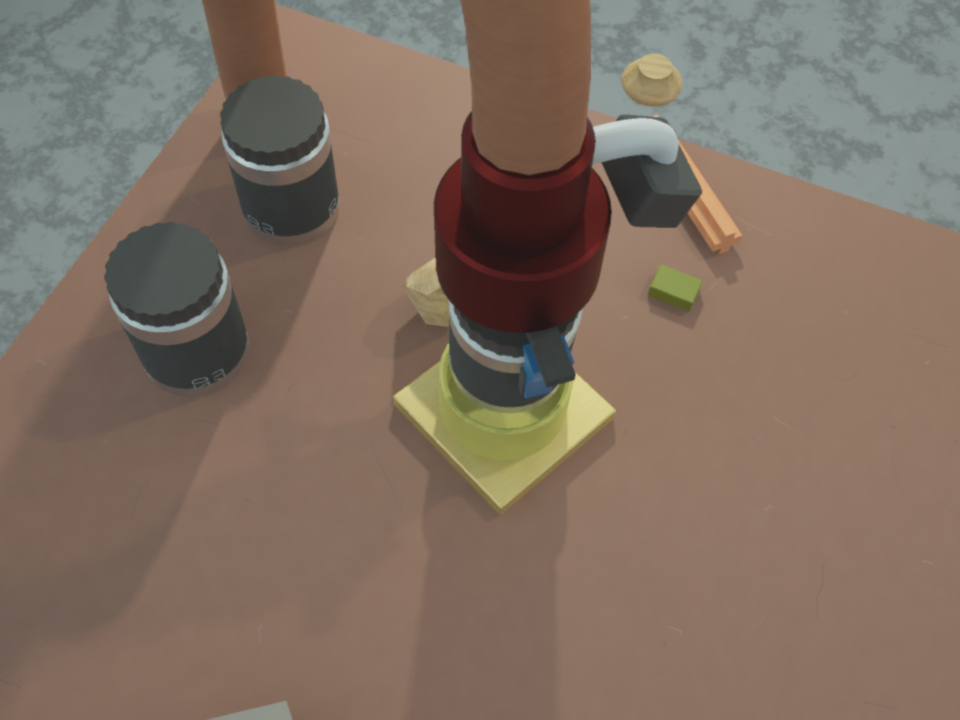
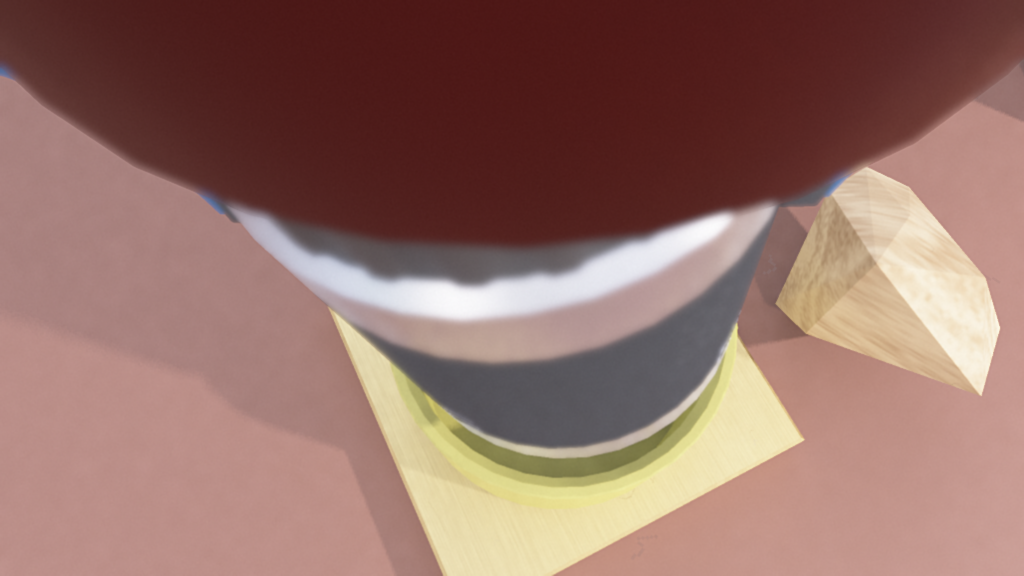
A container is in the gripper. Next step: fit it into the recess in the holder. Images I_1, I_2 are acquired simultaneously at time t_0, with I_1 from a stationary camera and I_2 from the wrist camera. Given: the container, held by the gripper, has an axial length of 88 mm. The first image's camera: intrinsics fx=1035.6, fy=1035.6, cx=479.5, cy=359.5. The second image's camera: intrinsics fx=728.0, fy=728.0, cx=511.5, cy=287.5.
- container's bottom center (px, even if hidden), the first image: [507, 359]
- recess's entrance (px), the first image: [506, 372]
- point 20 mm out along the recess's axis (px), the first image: [508, 354]
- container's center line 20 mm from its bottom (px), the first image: [509, 344]
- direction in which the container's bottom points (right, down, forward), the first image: [-0.03, 0.37, 0.93]
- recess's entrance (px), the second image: [560, 317]
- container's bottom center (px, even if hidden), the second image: [564, 293]
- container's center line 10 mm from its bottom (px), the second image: [559, 273]
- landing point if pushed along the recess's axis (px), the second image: [561, 317]
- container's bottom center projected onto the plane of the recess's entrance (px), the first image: [506, 372]

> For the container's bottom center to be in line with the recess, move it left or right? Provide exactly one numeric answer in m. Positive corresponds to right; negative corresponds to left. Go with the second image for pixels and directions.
-0.0002

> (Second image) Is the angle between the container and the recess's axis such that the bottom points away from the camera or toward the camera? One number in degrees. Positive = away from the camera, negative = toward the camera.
-1

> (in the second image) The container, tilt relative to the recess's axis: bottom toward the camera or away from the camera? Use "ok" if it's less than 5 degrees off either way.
ok
